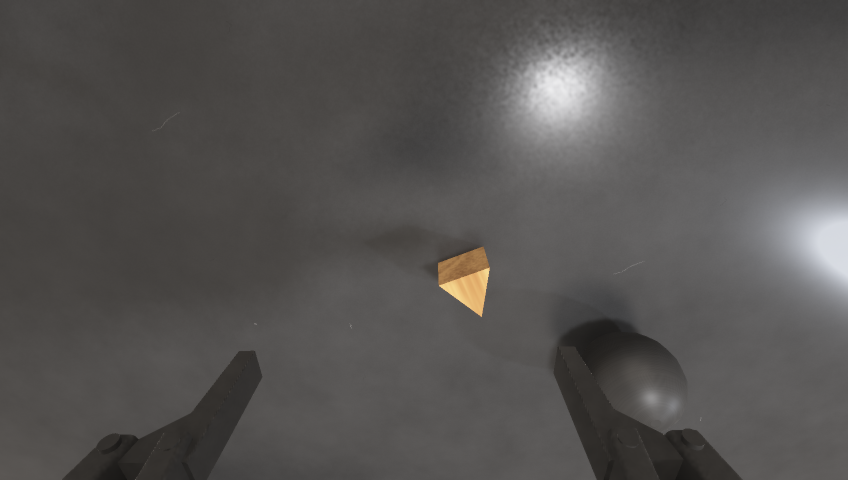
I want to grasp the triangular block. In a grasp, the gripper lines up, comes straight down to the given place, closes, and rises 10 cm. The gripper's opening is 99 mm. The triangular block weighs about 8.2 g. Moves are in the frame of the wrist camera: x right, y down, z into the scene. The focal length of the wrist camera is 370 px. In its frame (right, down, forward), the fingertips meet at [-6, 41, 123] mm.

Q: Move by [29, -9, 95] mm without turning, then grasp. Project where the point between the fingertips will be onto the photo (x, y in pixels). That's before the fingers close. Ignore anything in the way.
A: [463, 294]

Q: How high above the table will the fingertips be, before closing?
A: 30 mm

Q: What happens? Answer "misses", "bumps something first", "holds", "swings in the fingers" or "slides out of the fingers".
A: misses
